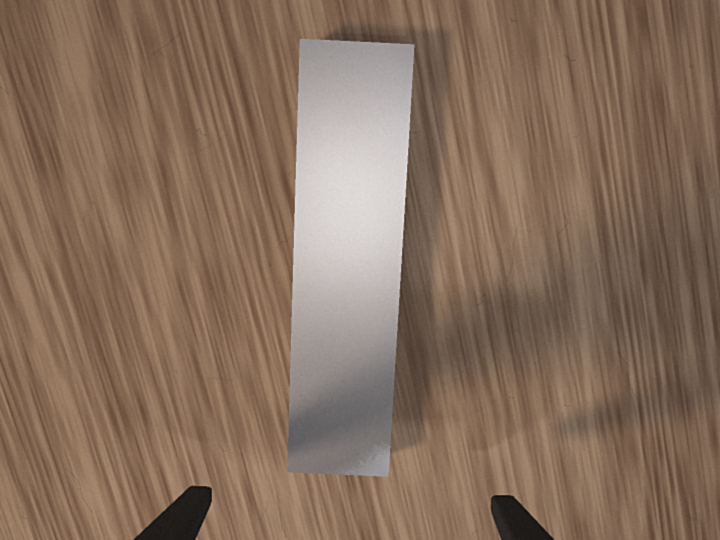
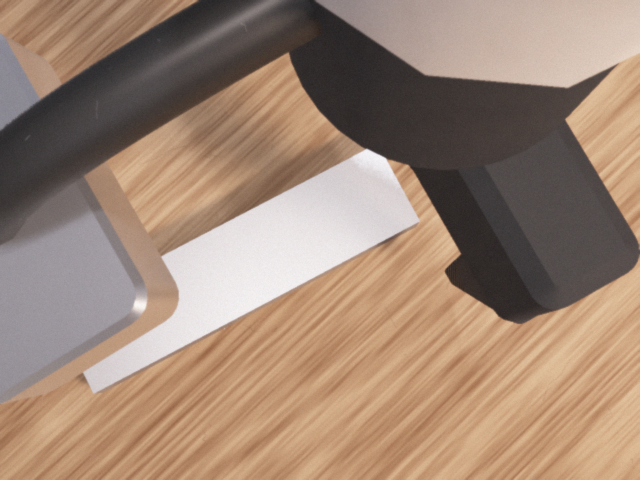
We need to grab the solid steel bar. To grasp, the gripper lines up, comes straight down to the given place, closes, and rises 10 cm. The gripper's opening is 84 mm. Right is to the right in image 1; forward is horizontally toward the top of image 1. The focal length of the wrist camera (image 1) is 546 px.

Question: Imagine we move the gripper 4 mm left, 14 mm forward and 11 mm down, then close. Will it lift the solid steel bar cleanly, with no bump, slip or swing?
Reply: No
